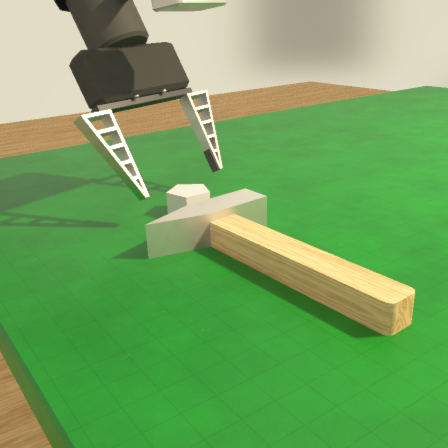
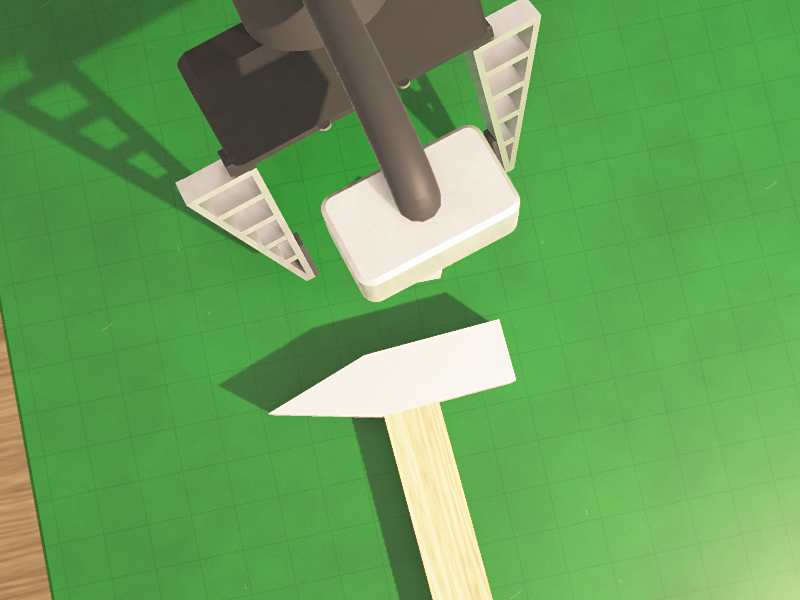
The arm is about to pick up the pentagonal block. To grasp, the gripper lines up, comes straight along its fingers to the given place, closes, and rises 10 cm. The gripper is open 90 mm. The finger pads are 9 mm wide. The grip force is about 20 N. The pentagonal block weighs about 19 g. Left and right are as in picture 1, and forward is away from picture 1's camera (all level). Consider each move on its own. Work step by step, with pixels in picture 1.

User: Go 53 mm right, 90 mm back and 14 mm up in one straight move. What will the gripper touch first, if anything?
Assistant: Path of the gripper's tip: (184, 183) to (246, 200)
Height above the table: 26 mm to 39 mm
Nothing is in the way.
Answer: Nothing

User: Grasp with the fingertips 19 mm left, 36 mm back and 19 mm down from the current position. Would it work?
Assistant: Open fingertips: (120, 235) and (195, 203)
Their height above the table: 7 mm
Way in: a finger hits the pentagonal block at (184, 184).
Answer: No.

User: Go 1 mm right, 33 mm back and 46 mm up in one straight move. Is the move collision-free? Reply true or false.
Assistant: Path of the gripper's tip: (184, 183) to (179, 141)
Height above the table: 26 mm to 72 mm
Nothing is in the way.
Answer: true

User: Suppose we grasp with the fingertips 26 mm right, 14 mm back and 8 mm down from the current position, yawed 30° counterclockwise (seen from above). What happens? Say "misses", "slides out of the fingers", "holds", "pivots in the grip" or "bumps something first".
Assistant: Open fingertips: (203, 213) and (220, 180)
Their height above the table: 18 mm
Way in: a finger hits the hammer at (188, 204).
Answer: bumps something first
